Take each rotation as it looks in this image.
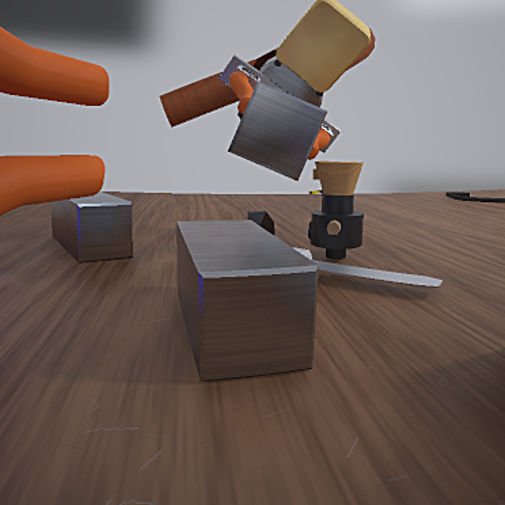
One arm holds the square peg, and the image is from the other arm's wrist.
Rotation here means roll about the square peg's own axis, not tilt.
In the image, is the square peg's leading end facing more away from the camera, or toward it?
toward
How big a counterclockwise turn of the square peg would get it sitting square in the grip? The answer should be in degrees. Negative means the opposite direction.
-12
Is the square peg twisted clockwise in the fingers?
no
